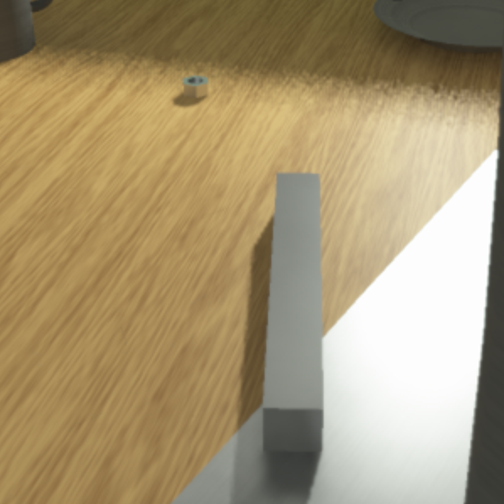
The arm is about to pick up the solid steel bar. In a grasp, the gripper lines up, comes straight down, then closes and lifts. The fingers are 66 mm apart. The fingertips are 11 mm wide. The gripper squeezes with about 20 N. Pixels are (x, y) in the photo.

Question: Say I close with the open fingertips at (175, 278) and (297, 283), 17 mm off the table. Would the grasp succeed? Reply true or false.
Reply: false
